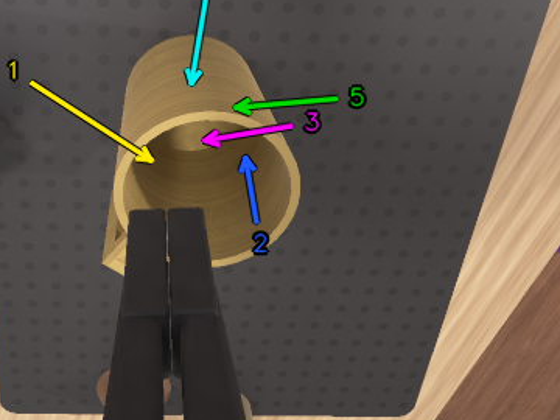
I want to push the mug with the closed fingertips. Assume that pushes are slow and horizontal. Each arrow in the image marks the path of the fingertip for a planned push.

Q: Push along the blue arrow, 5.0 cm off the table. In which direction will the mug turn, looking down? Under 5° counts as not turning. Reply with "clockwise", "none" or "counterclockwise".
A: counterclockwise
